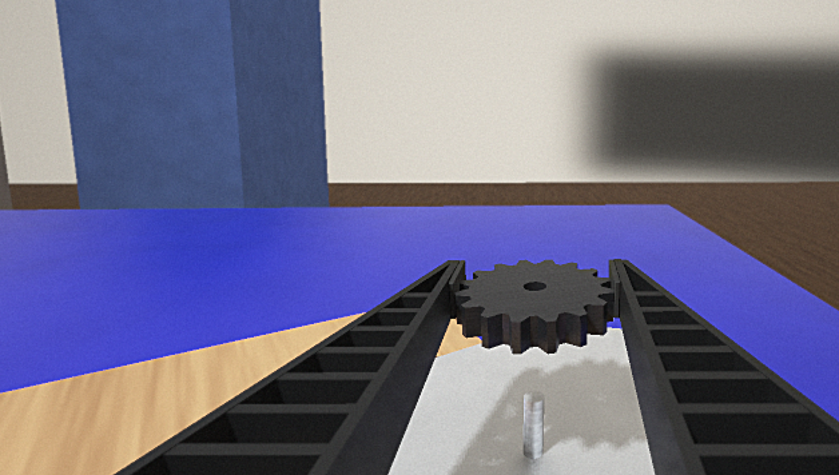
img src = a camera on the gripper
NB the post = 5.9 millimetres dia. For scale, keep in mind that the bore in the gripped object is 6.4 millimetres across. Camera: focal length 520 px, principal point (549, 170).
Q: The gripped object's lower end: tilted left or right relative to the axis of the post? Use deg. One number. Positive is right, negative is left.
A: 2

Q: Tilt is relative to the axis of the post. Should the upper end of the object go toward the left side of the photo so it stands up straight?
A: No

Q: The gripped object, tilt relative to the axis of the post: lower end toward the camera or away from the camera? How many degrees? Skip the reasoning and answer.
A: away, 1°

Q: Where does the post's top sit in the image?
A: (534, 396)

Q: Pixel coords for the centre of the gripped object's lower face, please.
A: (535, 314)

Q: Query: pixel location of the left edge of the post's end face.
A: (523, 396)

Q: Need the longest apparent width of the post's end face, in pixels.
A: 21 px

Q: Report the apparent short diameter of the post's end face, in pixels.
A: 12 px

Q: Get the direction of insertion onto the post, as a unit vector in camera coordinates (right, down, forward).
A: [-0.02, 0.99, 0.15]

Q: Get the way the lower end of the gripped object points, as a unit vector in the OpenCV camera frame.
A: [0.01, 0.98, 0.18]

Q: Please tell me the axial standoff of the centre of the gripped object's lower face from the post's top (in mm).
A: 24.8 mm

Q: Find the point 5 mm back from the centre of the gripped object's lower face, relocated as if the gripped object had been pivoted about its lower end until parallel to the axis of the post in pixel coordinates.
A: (535, 296)

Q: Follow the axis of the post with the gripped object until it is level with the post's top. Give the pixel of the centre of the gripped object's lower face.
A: (534, 396)

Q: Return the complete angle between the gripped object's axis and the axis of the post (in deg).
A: 2°
